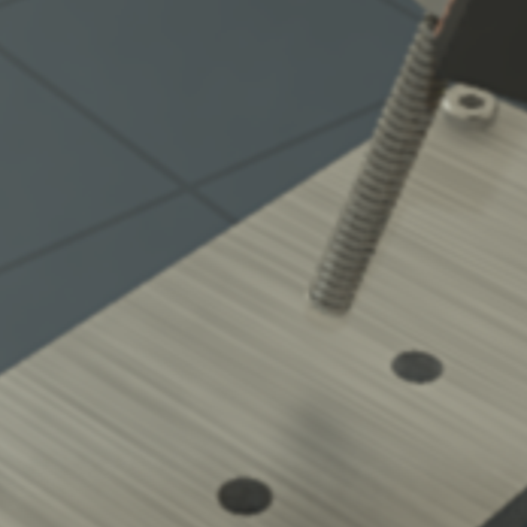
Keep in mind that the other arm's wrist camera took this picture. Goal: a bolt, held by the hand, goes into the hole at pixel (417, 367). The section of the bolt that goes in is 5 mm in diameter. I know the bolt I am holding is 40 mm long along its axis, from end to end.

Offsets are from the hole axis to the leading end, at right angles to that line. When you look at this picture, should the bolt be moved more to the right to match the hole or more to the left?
right

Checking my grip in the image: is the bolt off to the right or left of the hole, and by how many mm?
Left, 10.0 mm

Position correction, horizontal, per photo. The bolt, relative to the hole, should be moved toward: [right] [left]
Right

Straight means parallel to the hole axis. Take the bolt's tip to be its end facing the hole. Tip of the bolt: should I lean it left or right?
Right.

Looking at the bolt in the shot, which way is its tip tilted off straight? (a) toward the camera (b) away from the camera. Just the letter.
a
